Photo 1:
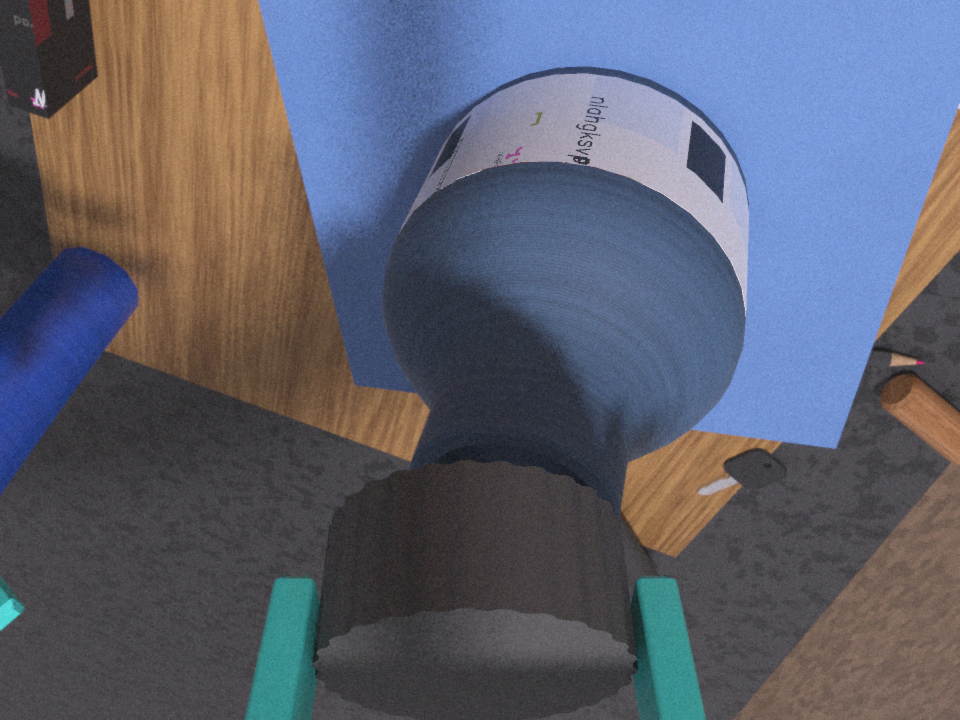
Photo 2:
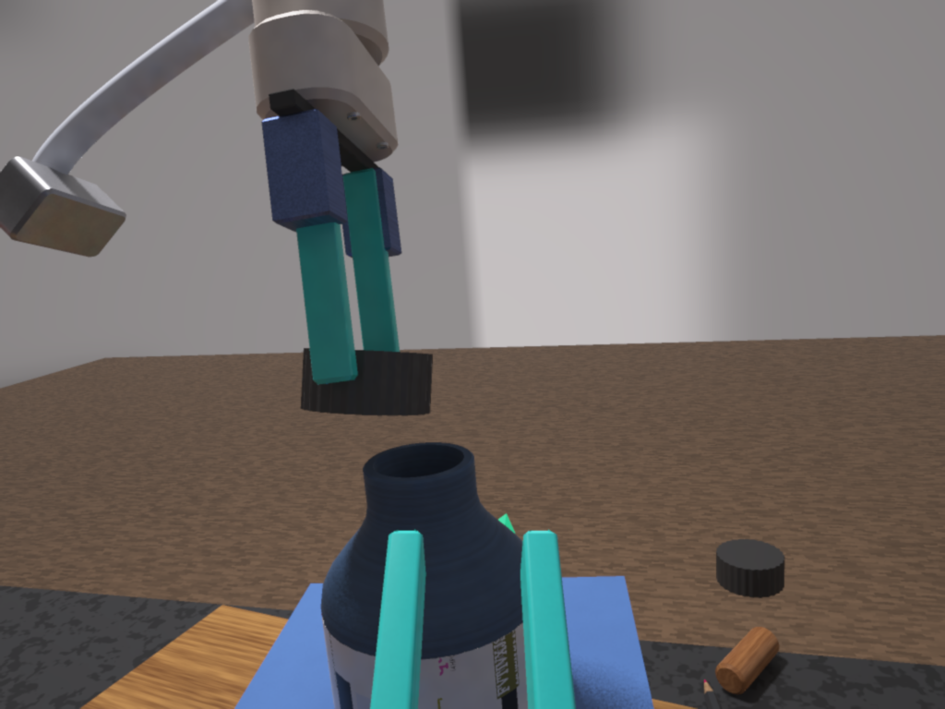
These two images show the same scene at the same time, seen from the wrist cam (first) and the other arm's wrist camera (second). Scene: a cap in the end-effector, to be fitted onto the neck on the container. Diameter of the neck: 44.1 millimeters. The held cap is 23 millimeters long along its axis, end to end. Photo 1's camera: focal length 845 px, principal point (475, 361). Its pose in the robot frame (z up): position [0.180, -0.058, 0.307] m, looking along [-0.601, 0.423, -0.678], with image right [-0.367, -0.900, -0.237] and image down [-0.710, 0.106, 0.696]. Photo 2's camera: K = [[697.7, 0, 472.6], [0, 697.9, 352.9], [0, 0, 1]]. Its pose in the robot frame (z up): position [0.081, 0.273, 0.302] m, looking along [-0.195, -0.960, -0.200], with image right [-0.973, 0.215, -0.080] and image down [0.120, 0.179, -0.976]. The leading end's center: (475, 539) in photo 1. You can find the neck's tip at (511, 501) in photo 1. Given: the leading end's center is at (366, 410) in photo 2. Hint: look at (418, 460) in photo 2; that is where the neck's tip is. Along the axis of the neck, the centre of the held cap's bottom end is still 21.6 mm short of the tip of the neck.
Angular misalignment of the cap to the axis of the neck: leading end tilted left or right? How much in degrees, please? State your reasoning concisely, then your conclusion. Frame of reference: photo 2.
Leading end at (366, 410)
20 mm back along its center line: (368, 359)
If it were straight, that would be at (360, 360)
The difference has a component of 8.0 px right
At about 2.61 px/mm, that's 8.0 / 2.61 = 3.1 mm
Its rear end leans asin(3.1 / 20) = 9° that way, so its leading end points left
=> Left, 9°

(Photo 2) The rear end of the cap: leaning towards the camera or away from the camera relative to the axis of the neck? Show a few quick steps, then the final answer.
If it were straight, the cap would be seen about 75° from end-on
It's seen about 86° from end-on
Its rear end leans 86 - 75 = 11° away from the camera, so its leading end points towards the camera
=> Away

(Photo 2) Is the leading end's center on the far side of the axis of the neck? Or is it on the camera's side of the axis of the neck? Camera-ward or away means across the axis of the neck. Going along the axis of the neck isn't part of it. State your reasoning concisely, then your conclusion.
Photo 2: leading end at (366, 410), neck at (418, 460)
Photo 1: leading end at (475, 539), neck at (511, 501)
Let g be the gap along the axis, d the offset away from photo 2's camera, and s the offset to the right in photo 2
s ≈ -18.2 mm
In photo 2 it looks 21.3 mm out along the axis: 0.94 g + 0.34 d + 0.01 s = 21.3
In photo 1 it looks -4.4 mm across the axis (right is positive): 0.91 d + 0.42 s = -4.4
Solving: g = 21.6 mm, d = 3.6 mm
=> Far side

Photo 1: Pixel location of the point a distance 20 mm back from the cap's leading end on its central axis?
(475, 654)

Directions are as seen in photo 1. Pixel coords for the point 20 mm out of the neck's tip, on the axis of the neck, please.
(489, 587)

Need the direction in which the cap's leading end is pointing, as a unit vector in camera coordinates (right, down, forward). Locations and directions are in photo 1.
[0.00, -0.77, 0.63]

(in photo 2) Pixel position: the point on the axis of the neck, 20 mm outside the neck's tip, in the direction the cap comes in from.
(413, 411)

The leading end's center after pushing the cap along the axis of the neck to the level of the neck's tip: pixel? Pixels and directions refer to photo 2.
(372, 462)

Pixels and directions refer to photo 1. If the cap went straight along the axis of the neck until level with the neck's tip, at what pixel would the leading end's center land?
(502, 443)

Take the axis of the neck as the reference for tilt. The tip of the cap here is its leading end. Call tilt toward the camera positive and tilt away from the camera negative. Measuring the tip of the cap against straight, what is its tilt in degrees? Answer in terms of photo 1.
+3°

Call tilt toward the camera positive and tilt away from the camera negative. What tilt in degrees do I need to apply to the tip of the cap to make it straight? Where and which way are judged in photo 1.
-3°

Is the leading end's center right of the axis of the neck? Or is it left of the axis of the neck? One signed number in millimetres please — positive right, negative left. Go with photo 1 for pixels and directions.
-4.6

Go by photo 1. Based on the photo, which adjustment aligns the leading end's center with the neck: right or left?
Right
